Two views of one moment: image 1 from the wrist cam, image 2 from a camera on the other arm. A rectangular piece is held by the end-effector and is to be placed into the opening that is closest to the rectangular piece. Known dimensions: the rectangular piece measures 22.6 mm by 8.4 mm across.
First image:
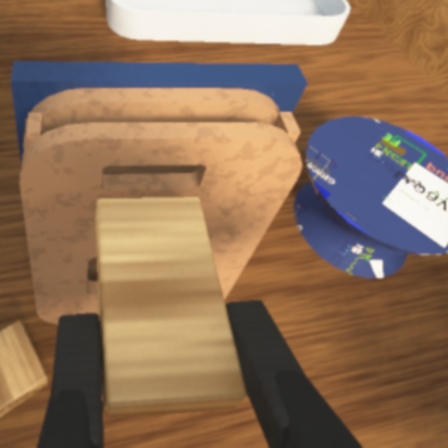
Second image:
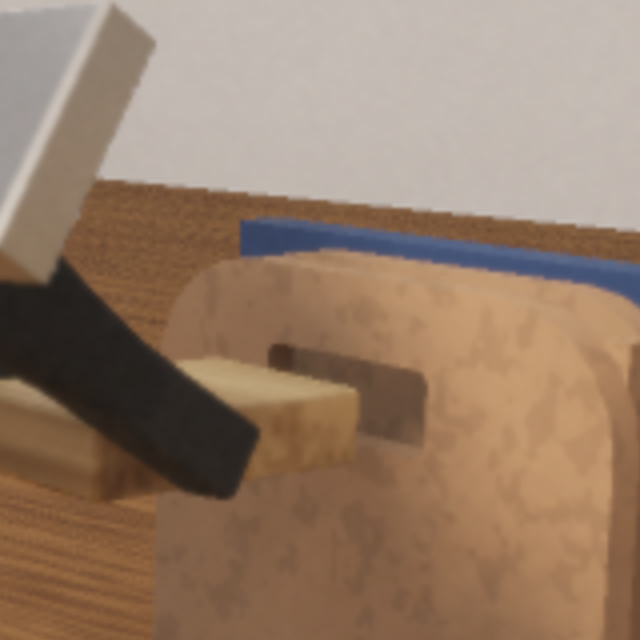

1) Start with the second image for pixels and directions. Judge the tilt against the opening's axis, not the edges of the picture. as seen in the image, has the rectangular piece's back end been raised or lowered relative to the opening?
it's been raised.
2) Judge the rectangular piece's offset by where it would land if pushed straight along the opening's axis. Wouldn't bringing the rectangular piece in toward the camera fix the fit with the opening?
Yes
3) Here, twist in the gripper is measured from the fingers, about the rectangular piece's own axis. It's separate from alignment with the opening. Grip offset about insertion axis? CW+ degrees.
+4.9°
